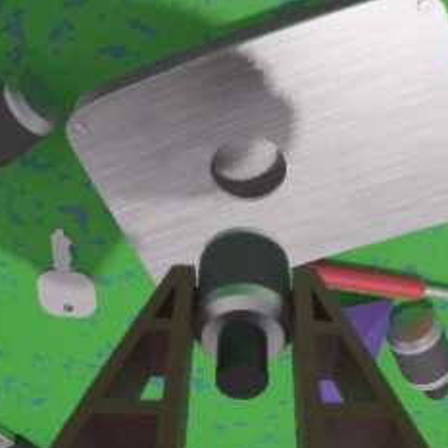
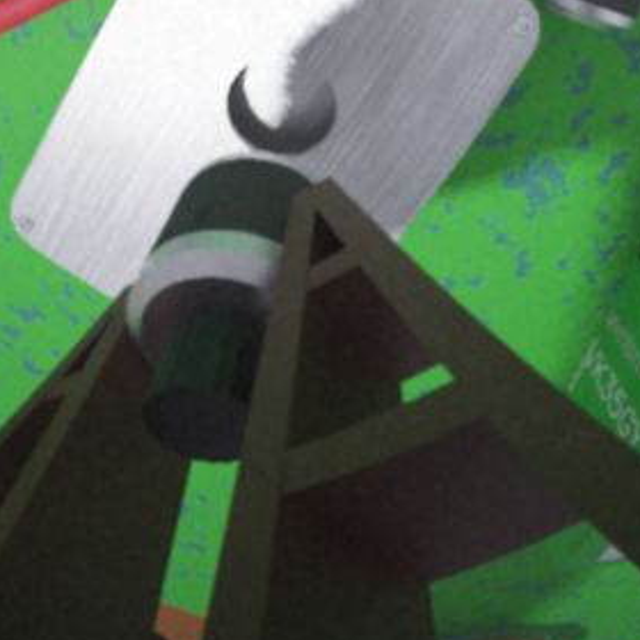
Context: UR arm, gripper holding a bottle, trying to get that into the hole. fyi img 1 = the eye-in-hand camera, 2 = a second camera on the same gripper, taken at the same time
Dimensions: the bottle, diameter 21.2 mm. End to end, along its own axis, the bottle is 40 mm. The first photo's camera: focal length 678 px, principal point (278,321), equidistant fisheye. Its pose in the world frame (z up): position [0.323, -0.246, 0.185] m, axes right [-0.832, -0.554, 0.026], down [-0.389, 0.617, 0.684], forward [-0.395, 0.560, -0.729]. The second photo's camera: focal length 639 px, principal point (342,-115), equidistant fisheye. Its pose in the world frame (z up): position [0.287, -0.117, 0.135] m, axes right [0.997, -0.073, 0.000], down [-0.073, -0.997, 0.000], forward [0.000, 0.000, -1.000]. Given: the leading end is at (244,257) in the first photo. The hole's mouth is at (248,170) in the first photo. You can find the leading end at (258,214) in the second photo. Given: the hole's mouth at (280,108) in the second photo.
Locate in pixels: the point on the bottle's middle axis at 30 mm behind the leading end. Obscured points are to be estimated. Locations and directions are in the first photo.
(242,346)
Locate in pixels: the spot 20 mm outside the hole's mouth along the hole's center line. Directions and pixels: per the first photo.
(247,208)
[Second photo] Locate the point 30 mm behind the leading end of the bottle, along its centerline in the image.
(221,357)
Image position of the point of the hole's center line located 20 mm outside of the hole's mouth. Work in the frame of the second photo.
(269,147)
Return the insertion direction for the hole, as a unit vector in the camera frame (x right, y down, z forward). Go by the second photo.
[0.00, 0.00, 1.00]
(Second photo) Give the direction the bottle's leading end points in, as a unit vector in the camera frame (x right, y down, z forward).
[0.00, 0.00, 1.00]
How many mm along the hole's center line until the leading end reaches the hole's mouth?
43 mm
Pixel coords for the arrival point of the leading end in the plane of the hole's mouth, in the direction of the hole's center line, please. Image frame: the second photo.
(285,110)
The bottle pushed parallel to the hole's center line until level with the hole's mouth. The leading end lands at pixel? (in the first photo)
(246,167)
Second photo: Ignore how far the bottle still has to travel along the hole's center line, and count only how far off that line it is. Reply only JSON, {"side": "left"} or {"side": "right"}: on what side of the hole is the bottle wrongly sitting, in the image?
{"side": "right"}
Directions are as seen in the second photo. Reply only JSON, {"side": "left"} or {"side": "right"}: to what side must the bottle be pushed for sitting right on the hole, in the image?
{"side": "left"}
